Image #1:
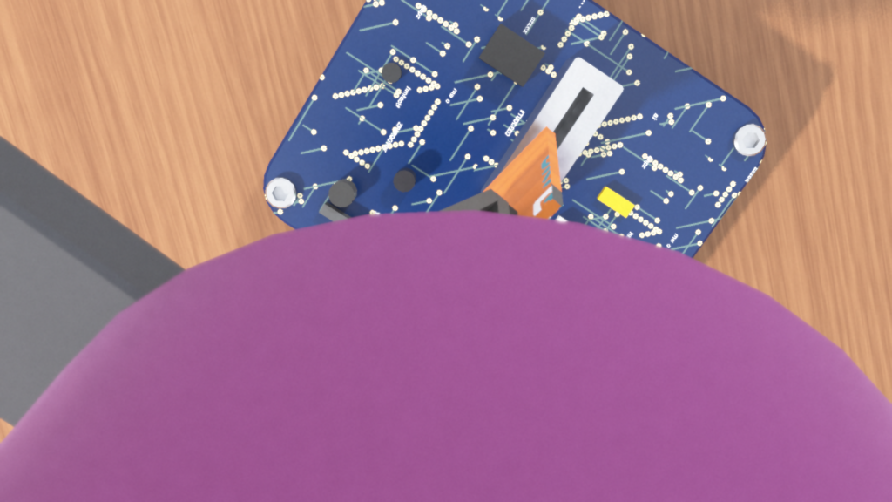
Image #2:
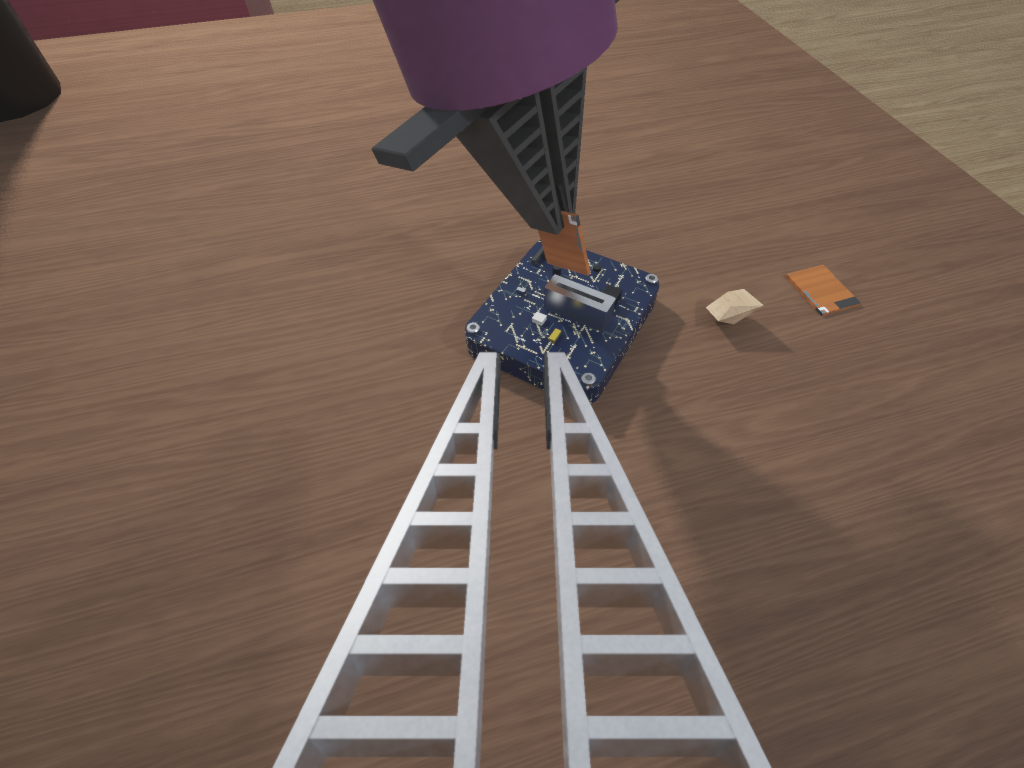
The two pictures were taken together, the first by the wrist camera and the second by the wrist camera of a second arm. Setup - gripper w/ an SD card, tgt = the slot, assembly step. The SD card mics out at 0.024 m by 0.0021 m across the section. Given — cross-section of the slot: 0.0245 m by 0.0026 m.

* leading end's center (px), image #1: (504, 176)
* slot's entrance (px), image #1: (551, 146)
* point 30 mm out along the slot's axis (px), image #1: (572, 162)
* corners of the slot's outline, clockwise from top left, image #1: (582, 86), (594, 94), (521, 203), (510, 196)
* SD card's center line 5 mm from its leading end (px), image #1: (504, 187)
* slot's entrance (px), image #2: (579, 292)
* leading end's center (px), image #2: (568, 268)
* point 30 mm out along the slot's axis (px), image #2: (585, 241)
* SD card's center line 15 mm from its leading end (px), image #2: (562, 242)
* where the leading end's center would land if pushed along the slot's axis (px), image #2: (567, 279)
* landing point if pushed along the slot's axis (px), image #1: (503, 172)

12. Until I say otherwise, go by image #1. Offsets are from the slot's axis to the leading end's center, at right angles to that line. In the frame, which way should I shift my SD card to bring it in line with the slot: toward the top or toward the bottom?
top

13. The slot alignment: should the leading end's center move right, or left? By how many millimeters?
9 mm right

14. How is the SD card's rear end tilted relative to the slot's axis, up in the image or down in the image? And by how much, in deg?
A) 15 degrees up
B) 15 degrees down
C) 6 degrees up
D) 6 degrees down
B

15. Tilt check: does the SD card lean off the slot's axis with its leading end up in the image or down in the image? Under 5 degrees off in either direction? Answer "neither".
up

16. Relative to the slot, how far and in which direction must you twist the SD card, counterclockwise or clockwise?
Twist it 9° counterclockwise.

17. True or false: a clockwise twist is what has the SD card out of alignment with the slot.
True

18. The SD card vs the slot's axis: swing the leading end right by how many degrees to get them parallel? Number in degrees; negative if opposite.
-4

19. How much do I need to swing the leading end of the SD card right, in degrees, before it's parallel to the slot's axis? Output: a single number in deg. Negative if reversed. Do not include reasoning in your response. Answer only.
-4

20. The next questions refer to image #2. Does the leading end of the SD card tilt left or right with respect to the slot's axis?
right

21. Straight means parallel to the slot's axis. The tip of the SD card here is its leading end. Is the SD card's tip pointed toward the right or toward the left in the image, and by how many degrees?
Toward the right, 15°
